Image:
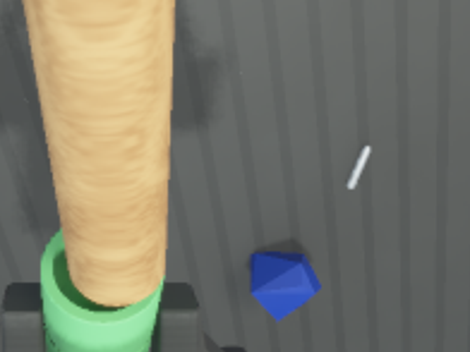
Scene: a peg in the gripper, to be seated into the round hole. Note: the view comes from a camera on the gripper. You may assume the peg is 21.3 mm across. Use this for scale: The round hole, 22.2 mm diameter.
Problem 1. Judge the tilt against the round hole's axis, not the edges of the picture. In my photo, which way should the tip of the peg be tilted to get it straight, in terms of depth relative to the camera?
Away from the camera
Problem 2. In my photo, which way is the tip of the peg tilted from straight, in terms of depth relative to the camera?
Toward the camera
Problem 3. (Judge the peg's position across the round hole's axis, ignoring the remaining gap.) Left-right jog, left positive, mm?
3.1 mm
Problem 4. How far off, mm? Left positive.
-3.1 mm
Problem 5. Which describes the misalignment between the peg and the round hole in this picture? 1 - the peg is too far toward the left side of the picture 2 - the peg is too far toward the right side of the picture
2
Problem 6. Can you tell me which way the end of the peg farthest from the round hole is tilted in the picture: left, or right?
Left
